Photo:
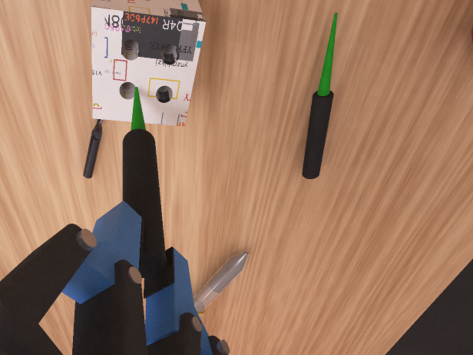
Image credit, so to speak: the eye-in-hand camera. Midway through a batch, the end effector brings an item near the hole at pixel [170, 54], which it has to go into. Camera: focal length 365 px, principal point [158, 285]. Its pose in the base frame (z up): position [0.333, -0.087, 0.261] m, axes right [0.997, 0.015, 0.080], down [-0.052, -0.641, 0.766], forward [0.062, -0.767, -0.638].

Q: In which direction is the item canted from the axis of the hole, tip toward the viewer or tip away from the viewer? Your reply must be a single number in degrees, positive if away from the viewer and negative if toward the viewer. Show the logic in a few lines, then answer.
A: If it were straight, the item would be seen about 26° from end-on
It's seen about 25° from end-on
Its tail end leans 26 - 25 = 1° toward the viewer, so its tip points away from the viewer
So: 1

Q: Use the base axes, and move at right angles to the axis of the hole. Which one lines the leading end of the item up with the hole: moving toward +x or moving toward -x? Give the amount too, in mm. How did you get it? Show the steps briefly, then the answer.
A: Move to the right ≈ 18.0 mm, along [0.99, 0.14, 0.02]
Move away from the viewer ≈ -12.4 mm, along [0.14, -0.99, -0.07]
x: 18.0 × 0.99 + -12.4 × 0.14 = 16.1 mm
So: +x, 16.1 mm

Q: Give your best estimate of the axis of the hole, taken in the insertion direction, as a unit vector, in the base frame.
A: [0.01, 0.07, -1.00]

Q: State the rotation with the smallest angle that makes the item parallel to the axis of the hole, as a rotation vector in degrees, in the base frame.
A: [1, 1, 0]

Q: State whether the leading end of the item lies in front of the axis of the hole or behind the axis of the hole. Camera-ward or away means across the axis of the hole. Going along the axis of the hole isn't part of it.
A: Behind

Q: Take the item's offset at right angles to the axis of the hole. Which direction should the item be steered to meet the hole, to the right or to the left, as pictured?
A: It should be steered to the right.

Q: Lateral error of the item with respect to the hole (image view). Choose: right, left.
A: Left

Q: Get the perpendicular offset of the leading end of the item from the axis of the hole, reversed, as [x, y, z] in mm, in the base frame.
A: [16.0, 14.8, 1.2]

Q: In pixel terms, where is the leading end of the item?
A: [136, 88]

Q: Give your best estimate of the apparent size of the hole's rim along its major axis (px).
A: 20 px

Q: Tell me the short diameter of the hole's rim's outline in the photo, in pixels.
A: 18 px

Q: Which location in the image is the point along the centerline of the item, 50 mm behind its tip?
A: [139, 147]

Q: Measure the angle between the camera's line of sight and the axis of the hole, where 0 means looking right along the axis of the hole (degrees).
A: 23 deg

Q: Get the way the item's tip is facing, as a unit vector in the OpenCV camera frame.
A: [-0.06, -0.80, 0.59]

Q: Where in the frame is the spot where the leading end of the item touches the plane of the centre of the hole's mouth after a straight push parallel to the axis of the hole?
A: [136, 88]

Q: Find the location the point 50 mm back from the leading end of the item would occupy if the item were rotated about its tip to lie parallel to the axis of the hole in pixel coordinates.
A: [140, 149]
